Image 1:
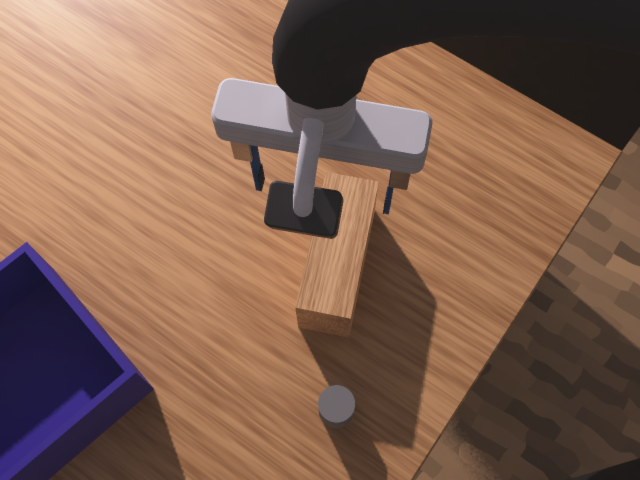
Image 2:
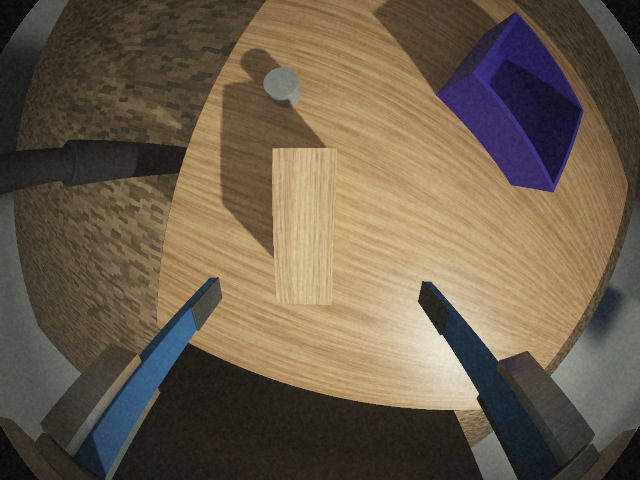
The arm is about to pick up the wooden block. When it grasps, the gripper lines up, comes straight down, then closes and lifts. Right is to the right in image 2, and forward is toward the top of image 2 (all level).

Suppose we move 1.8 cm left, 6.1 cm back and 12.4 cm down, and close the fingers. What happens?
It's held firmly, and lifts cleanly.
